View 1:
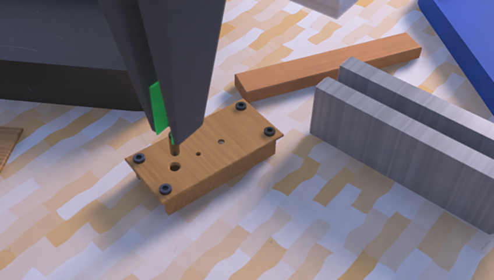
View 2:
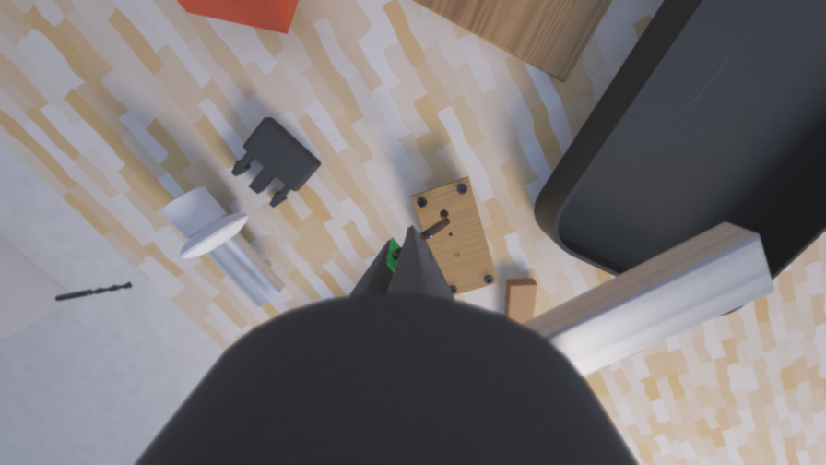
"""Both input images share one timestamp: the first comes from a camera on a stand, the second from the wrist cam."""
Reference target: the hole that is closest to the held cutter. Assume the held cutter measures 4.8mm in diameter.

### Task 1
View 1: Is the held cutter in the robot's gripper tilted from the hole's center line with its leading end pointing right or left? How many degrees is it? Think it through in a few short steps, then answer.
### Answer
Leading end at (174, 151)
10 mm back along its center line: (174, 145)
If it were straight, that would be at (173, 137)
The difference has a component of 0.2 px right
At about 2.14 px/mm, that's 0.2 / 2.14 = 0.1 mm
Its back end leans asin(0.1 / 10) = 1° that way, so its leading end points left
Answer: left, 1°
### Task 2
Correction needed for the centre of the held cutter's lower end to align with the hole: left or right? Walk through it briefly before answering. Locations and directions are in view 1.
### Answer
Leading end at (174, 151), hole at (174, 166)
Gap along the axis ≈ 9.6 mm
Pushed straight in, it lands at (176, 164)
Its miss has a component of 2.1 px right
Scale that way ≈ 2.02 px/mm
Offset = 2.1 / 2.02 = 1.0 mm
Answer: left
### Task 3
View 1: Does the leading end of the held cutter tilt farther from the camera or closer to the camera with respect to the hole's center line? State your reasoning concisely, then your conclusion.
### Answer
If it were straight, the held cutter would be seen about 43° from end-on
It's seen about 16° from end-on
Its back end leans 43 - 16 = 27° closer to the camera, so its leading end points farther from the camera
Answer: farther
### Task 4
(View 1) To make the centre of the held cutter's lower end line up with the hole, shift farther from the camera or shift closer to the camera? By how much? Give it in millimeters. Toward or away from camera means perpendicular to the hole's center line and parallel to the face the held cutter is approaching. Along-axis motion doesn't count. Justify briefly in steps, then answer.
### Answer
View 1: leading end at (174, 151), hole at (174, 166)
View 2: leading end at (446, 221), hole at (443, 213)
Let g be the gap along the axis, d the offset away from view 1's camera, and s the offset to the right in view 1
s ≈ 1.0 mm
In view 1 it looks 7.2 mm out along the axis: 0.66 g + 0.75 d = 7.2
In view 2 it looks 0.5 mm across the axis (right is positive): 0.91 d - 0.41 s = 0.5
Solving: g = 9.8 mm, d = 1.0 mm
Answer: closer, 1.0 mm
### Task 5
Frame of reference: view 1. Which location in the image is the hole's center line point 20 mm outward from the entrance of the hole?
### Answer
(171, 138)
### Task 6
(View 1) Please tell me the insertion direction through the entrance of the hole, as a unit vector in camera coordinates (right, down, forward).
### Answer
[-0.01, 0.69, 0.72]
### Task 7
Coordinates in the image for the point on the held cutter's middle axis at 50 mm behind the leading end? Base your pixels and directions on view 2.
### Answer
(404, 249)
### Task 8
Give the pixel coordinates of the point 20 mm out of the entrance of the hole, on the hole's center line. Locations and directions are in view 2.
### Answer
(446, 225)
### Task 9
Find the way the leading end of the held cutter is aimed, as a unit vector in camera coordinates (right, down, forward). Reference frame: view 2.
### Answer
[0.46, -0.28, 0.84]
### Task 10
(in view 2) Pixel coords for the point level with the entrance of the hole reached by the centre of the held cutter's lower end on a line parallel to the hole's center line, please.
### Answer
(445, 215)
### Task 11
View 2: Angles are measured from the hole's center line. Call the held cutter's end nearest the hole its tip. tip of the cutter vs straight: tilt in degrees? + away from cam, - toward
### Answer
+11°
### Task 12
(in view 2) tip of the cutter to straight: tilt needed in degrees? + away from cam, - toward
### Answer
-11°
